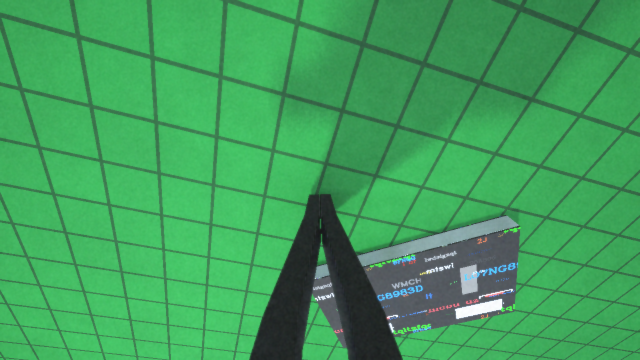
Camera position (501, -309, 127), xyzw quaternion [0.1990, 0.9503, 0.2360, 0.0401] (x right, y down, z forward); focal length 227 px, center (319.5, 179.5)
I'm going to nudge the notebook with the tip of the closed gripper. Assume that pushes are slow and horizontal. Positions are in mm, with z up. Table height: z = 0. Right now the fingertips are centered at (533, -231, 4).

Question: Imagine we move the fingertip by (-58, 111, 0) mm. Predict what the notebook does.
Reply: It slides, and turns clockwise by about 20° (seen from above).
